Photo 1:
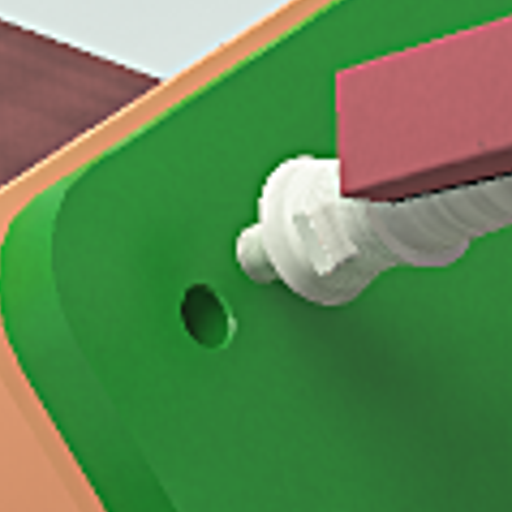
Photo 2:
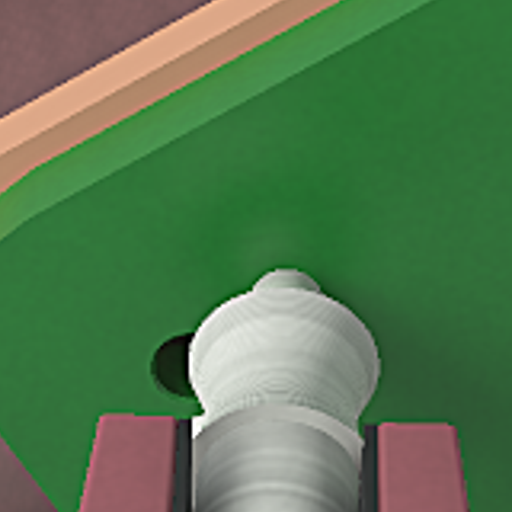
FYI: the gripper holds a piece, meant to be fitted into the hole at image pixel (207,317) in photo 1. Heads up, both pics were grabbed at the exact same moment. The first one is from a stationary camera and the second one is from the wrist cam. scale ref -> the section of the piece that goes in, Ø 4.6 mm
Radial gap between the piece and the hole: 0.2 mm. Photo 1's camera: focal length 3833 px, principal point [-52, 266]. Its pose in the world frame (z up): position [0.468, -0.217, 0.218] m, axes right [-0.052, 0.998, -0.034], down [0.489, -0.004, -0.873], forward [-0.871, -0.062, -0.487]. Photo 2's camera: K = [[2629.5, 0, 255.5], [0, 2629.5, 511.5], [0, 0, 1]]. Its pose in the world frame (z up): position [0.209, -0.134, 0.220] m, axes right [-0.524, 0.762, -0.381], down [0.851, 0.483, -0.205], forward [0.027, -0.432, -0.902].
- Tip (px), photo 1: [258, 255]
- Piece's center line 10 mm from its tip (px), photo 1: [339, 222]
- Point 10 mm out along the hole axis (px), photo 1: [293, 276]
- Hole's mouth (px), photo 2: [191, 368]
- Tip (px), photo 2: [286, 297]
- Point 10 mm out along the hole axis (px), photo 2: [193, 452]
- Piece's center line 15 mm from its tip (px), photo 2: [280, 440]
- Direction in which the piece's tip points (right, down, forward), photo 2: [0.04, -0.63, 0.77]
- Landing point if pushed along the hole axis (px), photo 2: [286, 294]
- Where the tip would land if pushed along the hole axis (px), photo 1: [254, 256]
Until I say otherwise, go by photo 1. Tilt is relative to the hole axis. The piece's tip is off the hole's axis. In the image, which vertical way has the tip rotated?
Up
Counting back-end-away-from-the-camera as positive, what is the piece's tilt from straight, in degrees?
-5.1 degrees
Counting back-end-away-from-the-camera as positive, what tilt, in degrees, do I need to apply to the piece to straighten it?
5.1 degrees
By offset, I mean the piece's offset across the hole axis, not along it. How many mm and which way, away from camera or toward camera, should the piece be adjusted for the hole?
8 mm toward the camera.
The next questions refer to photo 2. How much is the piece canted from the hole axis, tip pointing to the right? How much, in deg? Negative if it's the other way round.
3.7
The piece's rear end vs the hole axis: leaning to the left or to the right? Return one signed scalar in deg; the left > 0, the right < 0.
3.7
